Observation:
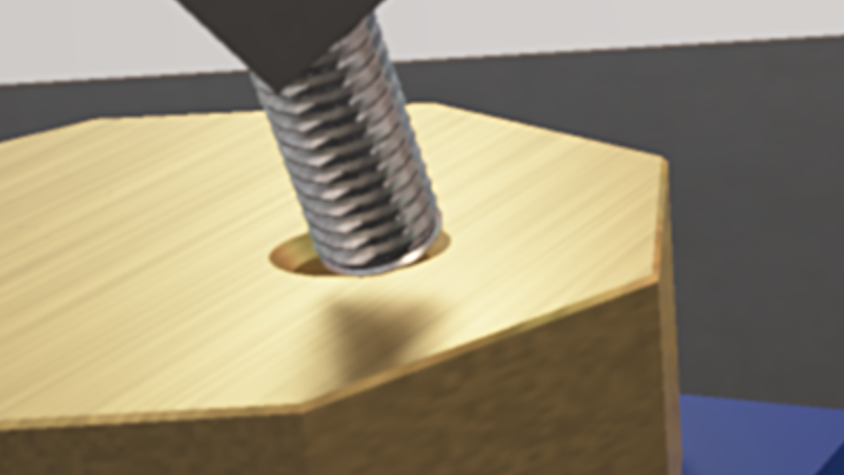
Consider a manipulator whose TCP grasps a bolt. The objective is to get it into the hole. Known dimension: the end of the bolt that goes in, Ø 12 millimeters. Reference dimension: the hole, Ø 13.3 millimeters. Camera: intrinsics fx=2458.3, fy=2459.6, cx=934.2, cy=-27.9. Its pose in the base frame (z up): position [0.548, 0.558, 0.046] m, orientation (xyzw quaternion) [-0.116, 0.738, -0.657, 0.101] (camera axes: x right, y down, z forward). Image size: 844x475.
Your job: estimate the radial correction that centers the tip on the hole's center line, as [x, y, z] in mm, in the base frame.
[6.7, -7.1, 0.7]
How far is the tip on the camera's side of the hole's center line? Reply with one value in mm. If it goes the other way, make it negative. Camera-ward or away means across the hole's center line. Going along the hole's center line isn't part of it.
9.5
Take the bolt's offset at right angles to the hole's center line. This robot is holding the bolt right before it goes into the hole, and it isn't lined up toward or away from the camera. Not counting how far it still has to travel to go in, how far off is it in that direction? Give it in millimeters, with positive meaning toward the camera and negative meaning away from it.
+9.5 mm
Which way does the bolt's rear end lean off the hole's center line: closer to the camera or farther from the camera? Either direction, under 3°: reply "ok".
Closer
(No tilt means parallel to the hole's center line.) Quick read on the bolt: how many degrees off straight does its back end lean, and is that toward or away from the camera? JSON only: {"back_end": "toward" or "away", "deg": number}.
{"back_end": "toward", "deg": 19.9}
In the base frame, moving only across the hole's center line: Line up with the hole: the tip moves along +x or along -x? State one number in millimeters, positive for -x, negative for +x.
-6.7
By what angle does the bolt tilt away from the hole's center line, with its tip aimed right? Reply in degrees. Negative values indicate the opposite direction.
11.8
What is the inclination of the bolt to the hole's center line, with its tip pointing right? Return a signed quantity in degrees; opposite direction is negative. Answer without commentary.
11.8
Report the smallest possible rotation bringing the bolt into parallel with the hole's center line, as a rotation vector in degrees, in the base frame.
[23, 0, 0]
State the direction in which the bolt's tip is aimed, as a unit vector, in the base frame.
[0.00, -0.48, -0.88]
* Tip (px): (381, 238)
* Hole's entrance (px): (360, 248)
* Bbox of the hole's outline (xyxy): [290, 227, 430, 270]
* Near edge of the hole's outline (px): (362, 269)
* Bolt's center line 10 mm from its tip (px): (352, 154)
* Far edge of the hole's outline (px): (359, 228)
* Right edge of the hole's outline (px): (430, 241)
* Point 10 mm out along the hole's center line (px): (352, 147)
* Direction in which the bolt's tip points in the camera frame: [0.14, 0.82, 0.56]
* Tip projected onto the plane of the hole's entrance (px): (384, 277)
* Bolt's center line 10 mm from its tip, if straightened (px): (373, 134)
